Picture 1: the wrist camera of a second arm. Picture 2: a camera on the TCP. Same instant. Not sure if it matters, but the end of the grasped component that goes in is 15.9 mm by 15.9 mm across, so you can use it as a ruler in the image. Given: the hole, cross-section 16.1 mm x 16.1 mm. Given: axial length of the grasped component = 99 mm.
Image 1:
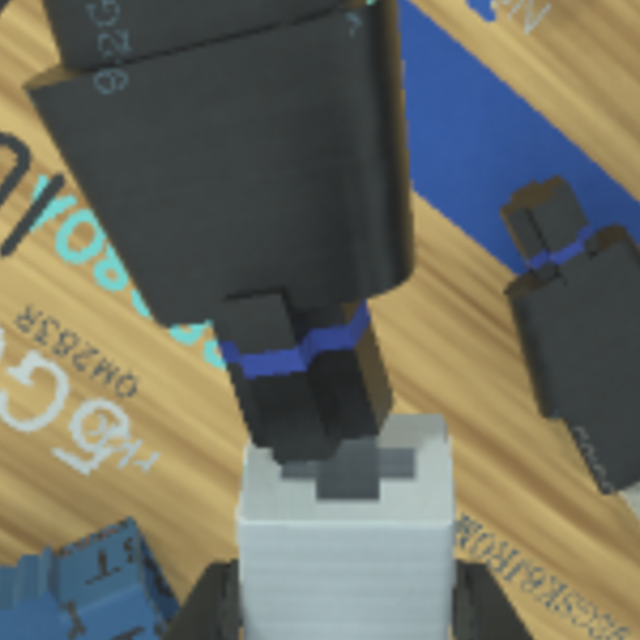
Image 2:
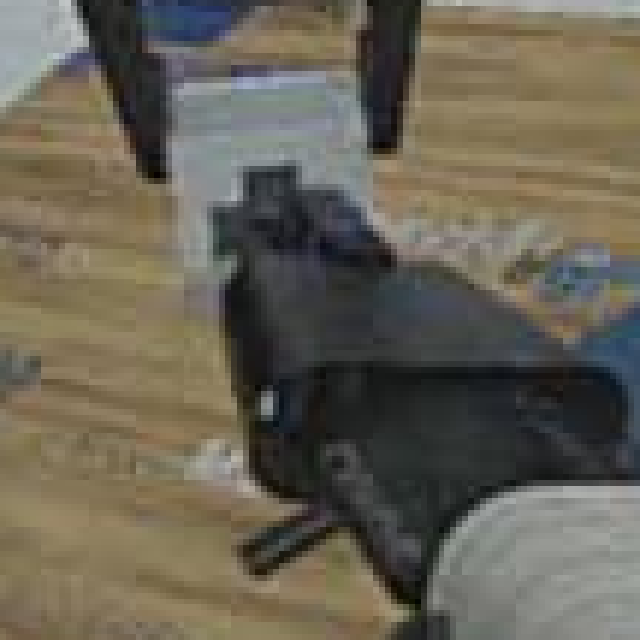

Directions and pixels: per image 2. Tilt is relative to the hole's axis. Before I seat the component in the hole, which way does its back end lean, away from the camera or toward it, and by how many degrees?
Away from the camera, by 4 degrees.
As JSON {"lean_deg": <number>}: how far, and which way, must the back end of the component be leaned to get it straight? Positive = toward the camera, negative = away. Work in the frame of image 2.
{"lean_deg": 4}
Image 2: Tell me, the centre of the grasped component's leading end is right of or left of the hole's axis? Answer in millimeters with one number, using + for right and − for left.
2.6
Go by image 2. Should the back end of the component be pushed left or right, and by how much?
Left, 15°
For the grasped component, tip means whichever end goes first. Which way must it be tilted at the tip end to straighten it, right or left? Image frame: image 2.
right
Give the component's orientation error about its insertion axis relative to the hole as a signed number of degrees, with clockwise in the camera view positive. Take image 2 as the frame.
15°
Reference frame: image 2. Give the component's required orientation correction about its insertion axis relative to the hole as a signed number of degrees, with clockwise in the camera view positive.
-15°
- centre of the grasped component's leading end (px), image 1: [325, 428]
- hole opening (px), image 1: [347, 463]
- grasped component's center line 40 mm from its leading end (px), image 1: [223, 104]
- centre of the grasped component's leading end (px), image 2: [298, 243]
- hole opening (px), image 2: [275, 226]
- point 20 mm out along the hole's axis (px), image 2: [281, 292]
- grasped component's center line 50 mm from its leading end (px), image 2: [453, 443]
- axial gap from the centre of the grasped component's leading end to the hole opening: 4.4 mm
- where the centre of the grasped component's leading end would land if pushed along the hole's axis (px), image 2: [297, 230]
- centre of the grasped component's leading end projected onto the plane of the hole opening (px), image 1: [325, 459]
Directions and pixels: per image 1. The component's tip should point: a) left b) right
a
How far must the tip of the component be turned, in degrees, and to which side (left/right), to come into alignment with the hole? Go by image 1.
15 degrees, left
